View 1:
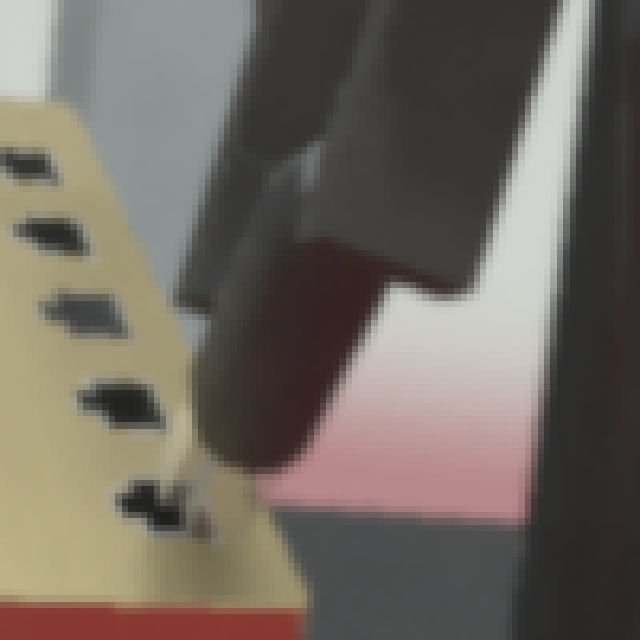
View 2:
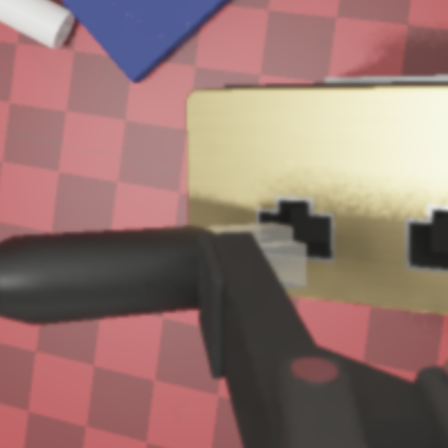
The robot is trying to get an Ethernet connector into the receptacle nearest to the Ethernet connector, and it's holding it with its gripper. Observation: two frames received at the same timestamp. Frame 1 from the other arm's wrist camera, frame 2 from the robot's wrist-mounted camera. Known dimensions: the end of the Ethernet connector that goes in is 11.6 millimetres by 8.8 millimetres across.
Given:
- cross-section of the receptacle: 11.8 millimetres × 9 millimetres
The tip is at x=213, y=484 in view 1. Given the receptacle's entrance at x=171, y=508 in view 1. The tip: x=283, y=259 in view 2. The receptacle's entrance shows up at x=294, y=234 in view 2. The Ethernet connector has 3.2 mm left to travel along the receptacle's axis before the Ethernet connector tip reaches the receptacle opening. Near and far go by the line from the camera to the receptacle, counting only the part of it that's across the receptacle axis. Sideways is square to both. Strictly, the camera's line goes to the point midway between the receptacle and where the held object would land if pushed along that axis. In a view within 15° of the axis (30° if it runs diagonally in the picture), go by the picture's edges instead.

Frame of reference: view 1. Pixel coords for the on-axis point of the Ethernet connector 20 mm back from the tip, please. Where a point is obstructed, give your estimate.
x=262, y=380
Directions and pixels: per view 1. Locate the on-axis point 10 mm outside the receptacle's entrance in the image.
x=187, y=419
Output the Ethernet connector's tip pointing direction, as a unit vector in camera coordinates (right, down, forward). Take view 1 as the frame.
[-0.32, 0.50, 0.80]
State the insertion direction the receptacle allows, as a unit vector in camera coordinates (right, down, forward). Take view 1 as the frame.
[-0.21, 0.89, 0.40]
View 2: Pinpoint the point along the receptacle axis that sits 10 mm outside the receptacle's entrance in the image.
x=272, y=243
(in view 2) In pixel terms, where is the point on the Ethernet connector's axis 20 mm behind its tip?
x=175, y=267
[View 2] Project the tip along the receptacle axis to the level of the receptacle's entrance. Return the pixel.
x=290, y=256
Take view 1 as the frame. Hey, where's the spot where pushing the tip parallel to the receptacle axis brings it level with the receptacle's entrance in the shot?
x=207, y=513
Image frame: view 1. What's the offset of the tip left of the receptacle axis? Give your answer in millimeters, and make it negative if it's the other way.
-4
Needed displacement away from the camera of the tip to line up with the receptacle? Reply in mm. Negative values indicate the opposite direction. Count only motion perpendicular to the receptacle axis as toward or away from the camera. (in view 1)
0
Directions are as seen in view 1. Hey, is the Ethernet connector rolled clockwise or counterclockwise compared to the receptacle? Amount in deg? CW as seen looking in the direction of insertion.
0 degrees
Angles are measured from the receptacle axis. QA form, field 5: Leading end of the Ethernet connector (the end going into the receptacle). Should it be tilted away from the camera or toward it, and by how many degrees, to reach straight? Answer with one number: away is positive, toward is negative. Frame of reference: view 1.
-32°
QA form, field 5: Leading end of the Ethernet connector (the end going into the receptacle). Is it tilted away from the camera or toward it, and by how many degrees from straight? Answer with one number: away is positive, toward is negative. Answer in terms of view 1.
32°
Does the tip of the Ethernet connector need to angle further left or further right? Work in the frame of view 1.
Further right
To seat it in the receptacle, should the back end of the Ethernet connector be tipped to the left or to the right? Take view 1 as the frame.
left
